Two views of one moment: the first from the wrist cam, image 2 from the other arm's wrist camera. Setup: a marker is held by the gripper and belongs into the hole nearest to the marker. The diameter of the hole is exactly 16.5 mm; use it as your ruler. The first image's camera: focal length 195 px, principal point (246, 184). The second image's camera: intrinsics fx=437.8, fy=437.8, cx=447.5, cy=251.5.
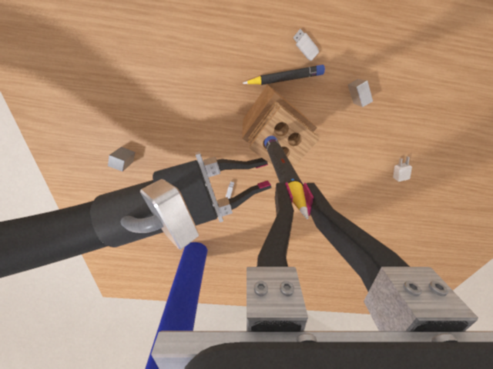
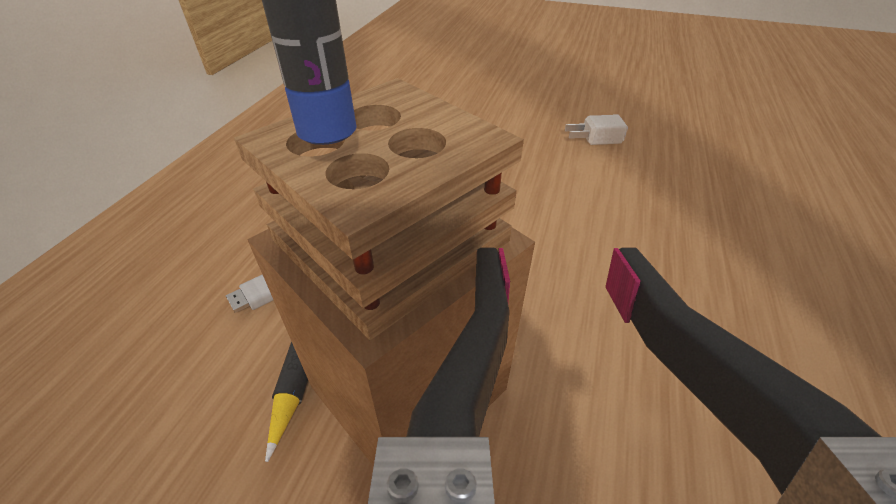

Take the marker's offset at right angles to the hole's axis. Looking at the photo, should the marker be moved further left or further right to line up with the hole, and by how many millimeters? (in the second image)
Further right, 5.6 mm
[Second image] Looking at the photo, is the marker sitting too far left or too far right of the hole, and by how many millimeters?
Too far left, 5.6 mm
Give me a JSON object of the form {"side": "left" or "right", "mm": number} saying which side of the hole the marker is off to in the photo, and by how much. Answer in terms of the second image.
{"side": "left", "mm": 5.6}
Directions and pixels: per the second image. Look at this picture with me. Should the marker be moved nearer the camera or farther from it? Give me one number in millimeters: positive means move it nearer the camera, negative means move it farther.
+2.2 mm
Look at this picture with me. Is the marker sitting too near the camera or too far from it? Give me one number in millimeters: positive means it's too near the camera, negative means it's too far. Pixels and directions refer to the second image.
-2.2 mm
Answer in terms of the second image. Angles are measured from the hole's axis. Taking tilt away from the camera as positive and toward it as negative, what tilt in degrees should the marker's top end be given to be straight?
-3°
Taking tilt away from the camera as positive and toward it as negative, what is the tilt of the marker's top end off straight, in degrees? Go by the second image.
+3°
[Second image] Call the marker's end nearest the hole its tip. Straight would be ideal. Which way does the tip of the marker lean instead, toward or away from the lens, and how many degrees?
Toward the lens, 3°
